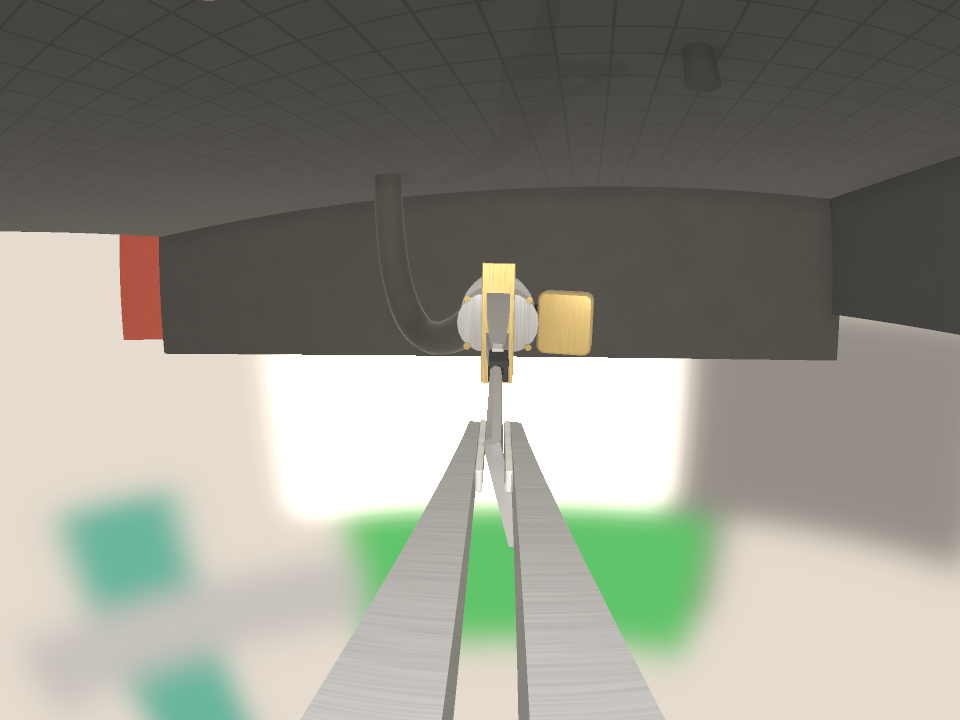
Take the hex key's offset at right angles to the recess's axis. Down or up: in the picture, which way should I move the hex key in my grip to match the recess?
down
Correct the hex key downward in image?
Yes
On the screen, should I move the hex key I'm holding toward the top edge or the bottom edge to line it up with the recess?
bottom
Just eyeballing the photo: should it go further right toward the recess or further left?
It should go further right.
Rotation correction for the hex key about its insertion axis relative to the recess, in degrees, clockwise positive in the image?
+13.8
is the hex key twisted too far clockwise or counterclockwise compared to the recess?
counterclockwise
